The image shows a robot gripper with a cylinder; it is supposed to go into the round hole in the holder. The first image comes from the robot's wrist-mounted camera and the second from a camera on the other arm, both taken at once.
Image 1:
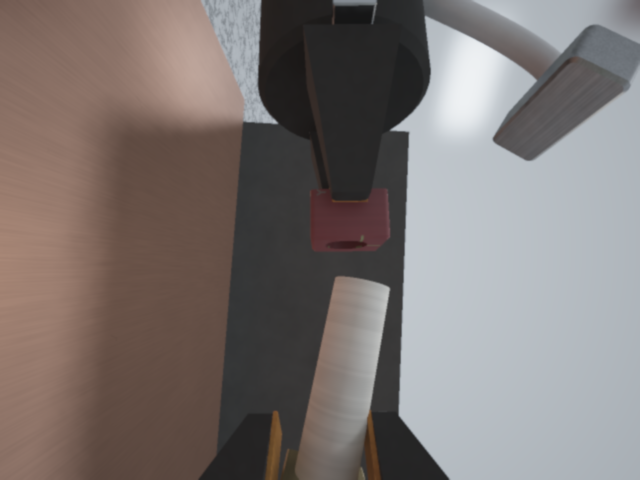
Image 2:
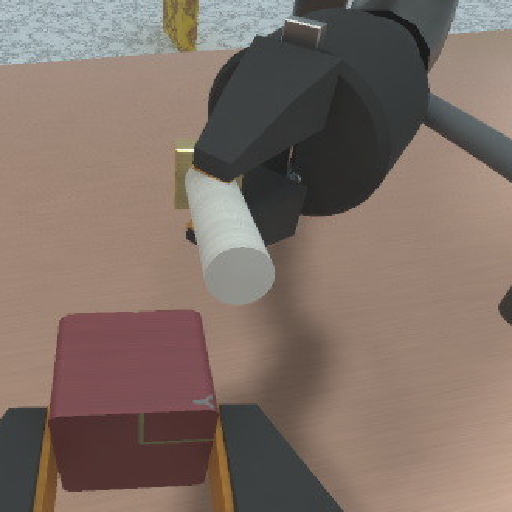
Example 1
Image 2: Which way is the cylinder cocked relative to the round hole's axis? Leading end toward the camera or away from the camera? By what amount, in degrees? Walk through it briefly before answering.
Leading end at [239, 276]
50 mm back along its center line: [211, 189]
If it were straight, that would be at [207, 162]
The difference has a component of 25.4 px away from the camera
At about 2.17 px/mm, that's 25.4 / 2.17 = 11.7 mm
Its rear end leans asin(11.7 / 50) = 14° that way, so its leading end points toward the camera
Answer: toward, 14 degrees
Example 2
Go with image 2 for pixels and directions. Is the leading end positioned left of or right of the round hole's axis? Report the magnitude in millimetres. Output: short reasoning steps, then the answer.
Leading end at [239, 276], round hole at [138, 353]
Gap along the axis ≈ 18.7 mm
Pushed straight in, it lands at [258, 342]
Its miss has a component of 120.4 px right
Scale that way ≈ 4.38 px/mm
Offset = 120.4 / 4.38 = 27.5 mm
Answer: right, 27.5 mm
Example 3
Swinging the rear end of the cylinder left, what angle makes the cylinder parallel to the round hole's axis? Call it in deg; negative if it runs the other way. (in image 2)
0
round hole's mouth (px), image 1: [345, 245]
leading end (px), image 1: [362, 283]
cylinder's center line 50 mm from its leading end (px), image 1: [331, 447]
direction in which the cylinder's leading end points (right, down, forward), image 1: [0.22, -0.95, 0.24]
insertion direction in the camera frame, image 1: [-0.01, -0.98, 0.19]
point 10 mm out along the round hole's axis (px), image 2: [136, 315]
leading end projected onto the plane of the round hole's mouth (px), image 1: [359, 229]
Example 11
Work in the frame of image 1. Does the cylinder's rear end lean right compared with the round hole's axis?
no
